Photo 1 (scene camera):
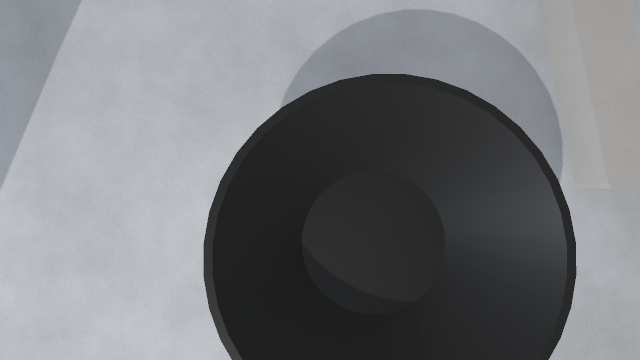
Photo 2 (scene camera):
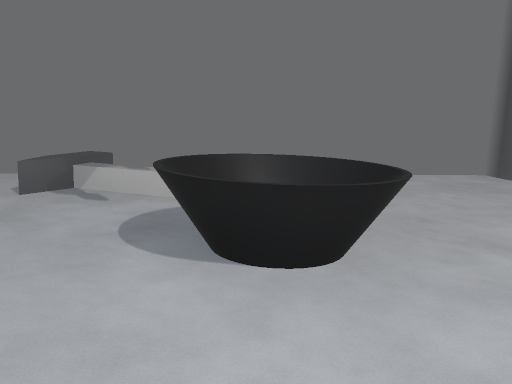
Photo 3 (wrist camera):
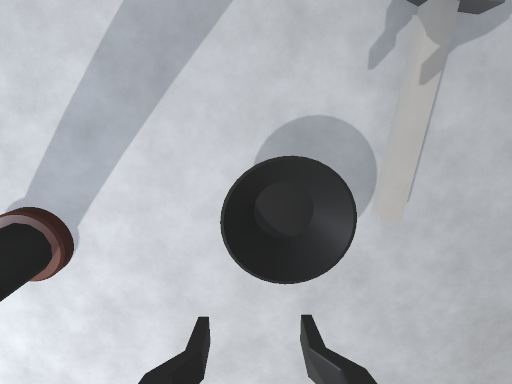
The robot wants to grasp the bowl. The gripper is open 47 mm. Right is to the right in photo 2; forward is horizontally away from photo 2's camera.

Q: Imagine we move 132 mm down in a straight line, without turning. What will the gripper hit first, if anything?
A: Nothing
